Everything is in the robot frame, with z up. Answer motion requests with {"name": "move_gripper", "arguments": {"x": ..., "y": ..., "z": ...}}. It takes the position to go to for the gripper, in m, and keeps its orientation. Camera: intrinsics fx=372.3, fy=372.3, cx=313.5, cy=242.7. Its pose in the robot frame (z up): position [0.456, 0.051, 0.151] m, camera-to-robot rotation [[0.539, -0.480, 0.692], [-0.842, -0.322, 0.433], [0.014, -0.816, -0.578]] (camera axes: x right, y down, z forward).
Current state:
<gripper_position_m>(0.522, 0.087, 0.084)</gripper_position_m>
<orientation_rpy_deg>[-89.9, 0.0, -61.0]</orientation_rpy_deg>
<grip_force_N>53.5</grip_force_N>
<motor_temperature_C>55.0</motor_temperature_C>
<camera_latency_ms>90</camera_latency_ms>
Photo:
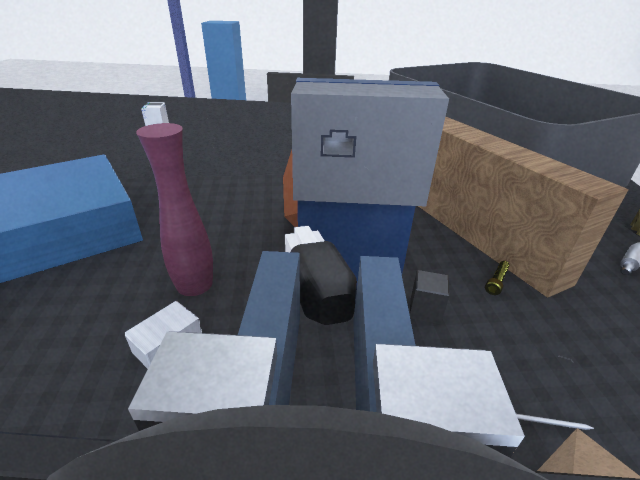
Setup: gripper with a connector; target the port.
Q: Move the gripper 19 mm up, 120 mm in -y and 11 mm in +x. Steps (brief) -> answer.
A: Now at (0.522, 0.087, 0.084)
Move by (0.011, -0.120, 0.019)
x: 0.522 + 0.011 = 0.533
y: 0.087 - 0.120 = -0.033
z: 0.084 + 0.019 = 0.103
Answer: {"name": "move_gripper", "arguments": {"x": 0.533, "y": -0.033, "z": 0.103}}
